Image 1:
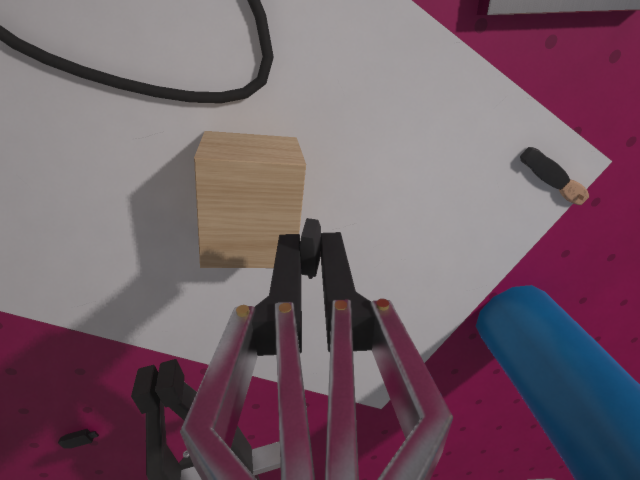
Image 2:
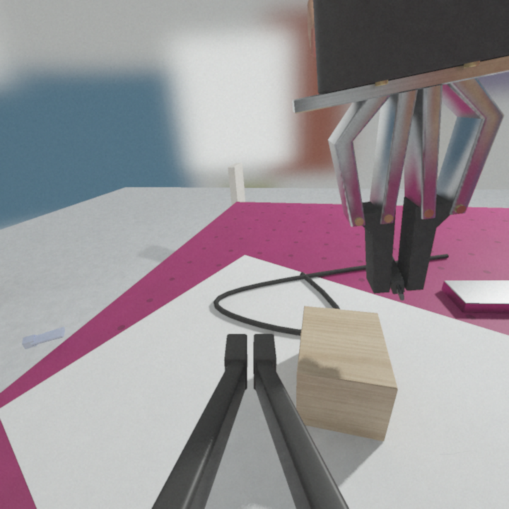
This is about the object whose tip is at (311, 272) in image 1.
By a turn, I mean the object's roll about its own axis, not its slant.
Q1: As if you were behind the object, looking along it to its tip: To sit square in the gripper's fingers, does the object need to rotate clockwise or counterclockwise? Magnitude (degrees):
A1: counterclockwise, 13.8°
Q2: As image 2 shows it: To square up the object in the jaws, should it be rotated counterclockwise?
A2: no
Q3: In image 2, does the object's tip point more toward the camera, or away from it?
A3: toward
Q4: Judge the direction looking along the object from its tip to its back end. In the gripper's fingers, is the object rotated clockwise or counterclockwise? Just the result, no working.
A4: counterclockwise
